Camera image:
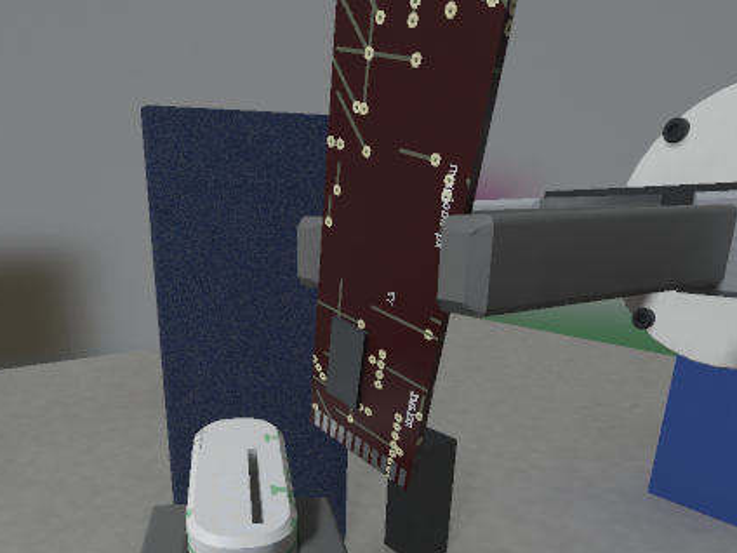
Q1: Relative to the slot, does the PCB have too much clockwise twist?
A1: No.
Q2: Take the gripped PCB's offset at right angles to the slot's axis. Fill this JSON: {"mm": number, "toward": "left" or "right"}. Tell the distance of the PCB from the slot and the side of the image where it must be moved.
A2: {"mm": 18.0, "toward": "left"}
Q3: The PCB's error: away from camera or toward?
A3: Away from the camera.
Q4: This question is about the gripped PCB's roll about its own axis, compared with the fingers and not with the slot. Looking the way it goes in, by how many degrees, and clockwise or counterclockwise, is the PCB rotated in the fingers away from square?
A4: It's rotated 10° counterclockwise away from square.
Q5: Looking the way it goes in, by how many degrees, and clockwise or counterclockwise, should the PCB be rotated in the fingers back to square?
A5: It should be rotated 10° clockwise back to square.
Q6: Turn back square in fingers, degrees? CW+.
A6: +10°
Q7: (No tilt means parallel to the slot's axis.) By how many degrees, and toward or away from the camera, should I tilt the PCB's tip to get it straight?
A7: 10 degrees, toward the camera.
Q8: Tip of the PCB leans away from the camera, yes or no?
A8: Yes
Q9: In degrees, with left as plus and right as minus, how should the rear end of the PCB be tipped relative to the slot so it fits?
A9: +2°
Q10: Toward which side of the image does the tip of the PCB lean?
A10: Left
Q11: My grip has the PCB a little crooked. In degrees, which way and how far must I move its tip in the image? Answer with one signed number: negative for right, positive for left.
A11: -2°
